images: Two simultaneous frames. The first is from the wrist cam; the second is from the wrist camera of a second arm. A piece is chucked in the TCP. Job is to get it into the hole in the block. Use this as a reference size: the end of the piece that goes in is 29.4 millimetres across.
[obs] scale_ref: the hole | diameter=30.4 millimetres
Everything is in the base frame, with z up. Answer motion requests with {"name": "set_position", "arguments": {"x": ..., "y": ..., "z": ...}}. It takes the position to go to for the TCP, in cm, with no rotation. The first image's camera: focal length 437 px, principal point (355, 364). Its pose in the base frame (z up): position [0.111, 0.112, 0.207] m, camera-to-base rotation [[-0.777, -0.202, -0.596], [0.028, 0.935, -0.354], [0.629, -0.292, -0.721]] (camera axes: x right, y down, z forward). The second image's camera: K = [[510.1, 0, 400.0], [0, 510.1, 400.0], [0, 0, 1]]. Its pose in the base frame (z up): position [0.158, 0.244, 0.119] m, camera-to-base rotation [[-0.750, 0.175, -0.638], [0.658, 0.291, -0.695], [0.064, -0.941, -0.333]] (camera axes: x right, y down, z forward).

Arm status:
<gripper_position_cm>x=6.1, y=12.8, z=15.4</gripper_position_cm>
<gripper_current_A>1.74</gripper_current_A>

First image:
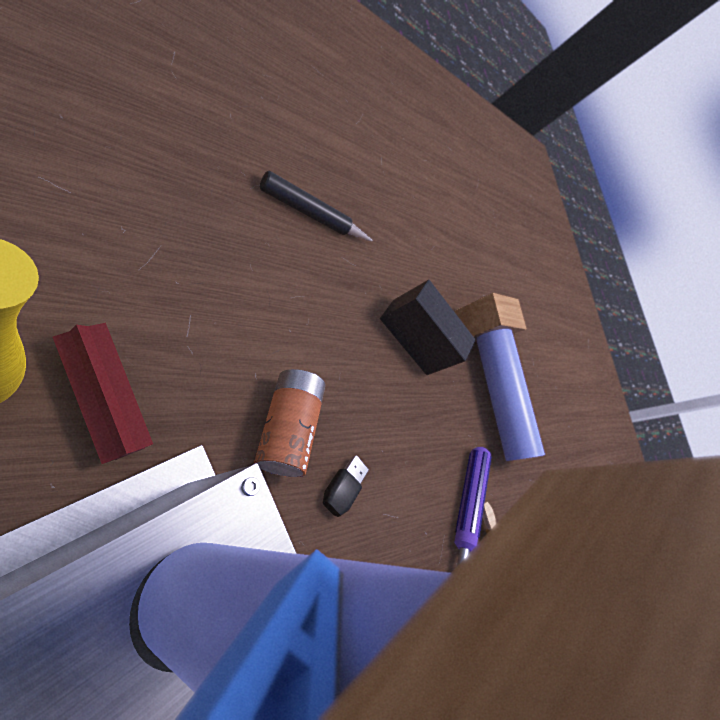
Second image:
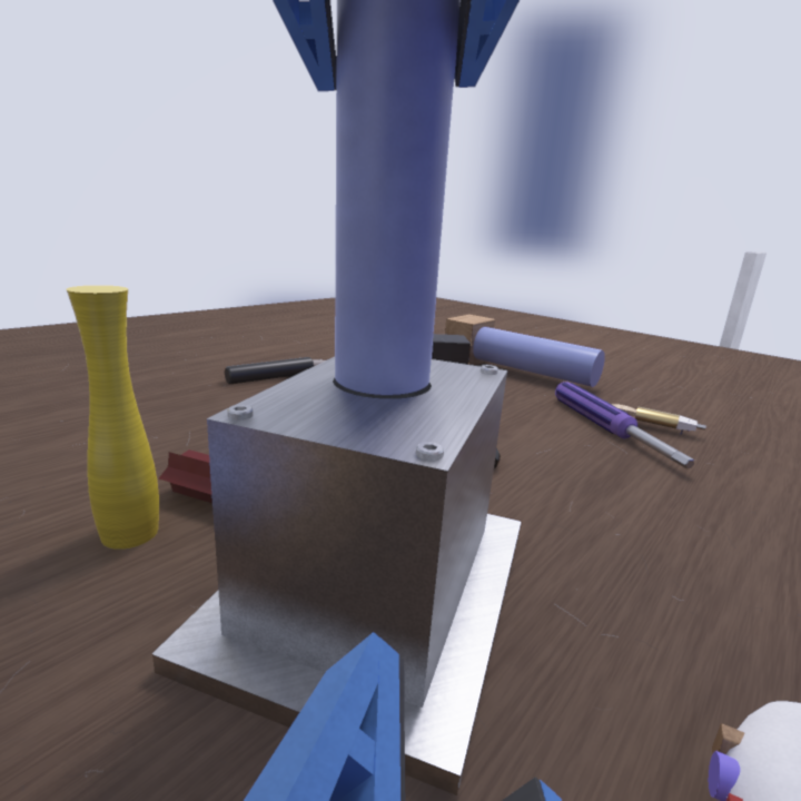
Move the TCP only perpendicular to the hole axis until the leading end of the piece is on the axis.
{"name": "set_position", "arguments": {"x": 6.2, "y": 13.0, "z": 15.4}}

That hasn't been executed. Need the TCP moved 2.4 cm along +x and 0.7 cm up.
{"name": "set_position", "arguments": {"x": 8.5, "y": 12.8, "z": 16.1}}
